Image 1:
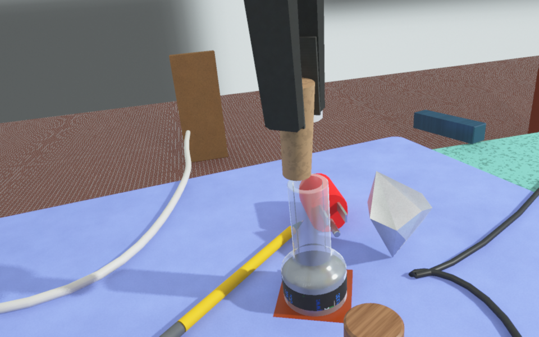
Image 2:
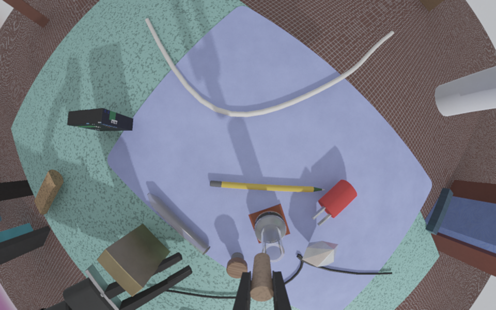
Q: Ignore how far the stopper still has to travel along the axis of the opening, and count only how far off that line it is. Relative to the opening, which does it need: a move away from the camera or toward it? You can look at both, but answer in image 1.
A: away
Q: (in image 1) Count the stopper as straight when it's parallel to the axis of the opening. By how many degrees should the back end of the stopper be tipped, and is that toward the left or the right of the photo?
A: 3.7°, toward the left.
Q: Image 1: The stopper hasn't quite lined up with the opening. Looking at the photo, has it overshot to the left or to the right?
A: It has overshot to the left.
